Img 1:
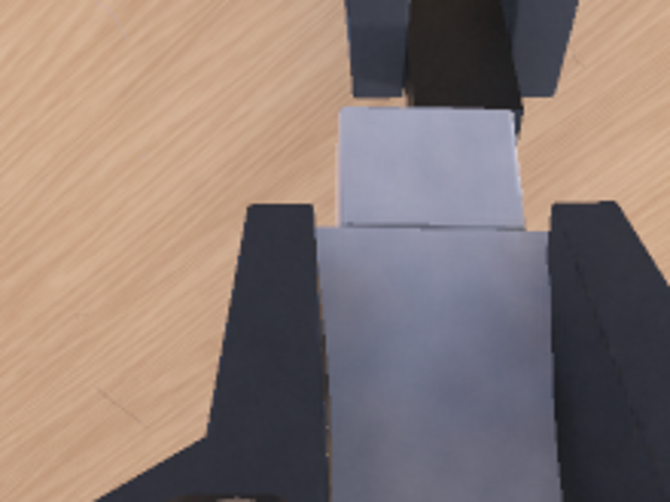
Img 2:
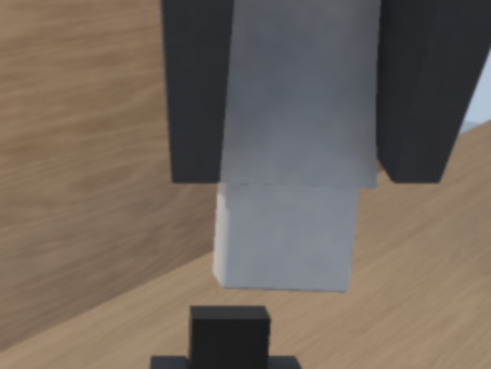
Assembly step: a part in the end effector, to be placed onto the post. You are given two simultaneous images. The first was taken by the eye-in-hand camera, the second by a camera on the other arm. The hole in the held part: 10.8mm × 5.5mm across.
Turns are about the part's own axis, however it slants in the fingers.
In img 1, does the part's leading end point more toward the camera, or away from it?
Away
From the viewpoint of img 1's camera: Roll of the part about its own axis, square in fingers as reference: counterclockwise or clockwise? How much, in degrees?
0.1° counterclockwise
